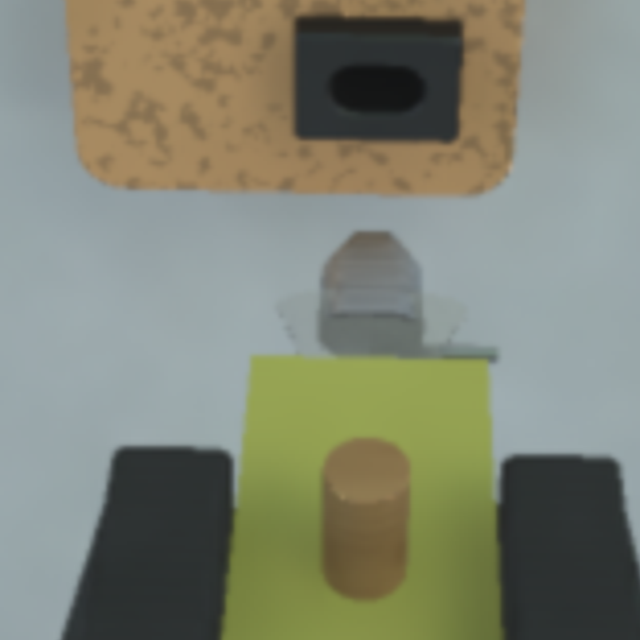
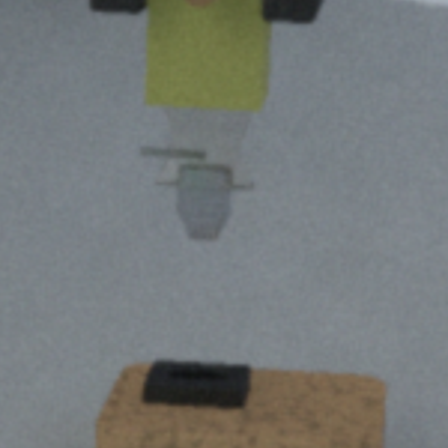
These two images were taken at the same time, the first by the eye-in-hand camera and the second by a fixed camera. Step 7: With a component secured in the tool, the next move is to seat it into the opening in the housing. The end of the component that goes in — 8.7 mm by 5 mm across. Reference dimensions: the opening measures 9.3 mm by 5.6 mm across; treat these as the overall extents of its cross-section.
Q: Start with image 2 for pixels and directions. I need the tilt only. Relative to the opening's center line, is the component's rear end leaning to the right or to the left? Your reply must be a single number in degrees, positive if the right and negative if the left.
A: 0.0
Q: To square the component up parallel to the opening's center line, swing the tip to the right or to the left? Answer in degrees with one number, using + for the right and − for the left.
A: 0.0
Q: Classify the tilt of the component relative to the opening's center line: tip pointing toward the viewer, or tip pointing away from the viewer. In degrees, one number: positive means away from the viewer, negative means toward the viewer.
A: 0.0
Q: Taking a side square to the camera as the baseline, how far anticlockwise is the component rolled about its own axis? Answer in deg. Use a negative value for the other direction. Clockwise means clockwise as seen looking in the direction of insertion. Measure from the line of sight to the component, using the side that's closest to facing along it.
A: -6.2
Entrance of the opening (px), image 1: (377, 91)
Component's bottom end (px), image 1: (373, 242)
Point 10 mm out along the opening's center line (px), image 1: (375, 154)
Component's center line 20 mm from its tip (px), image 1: (368, 409)
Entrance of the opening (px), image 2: (198, 373)
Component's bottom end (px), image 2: (203, 238)
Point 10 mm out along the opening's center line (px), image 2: (200, 313)
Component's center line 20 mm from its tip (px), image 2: (207, 115)
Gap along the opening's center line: 22.4 mm
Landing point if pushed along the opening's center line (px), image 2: (198, 373)
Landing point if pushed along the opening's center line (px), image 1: (377, 91)
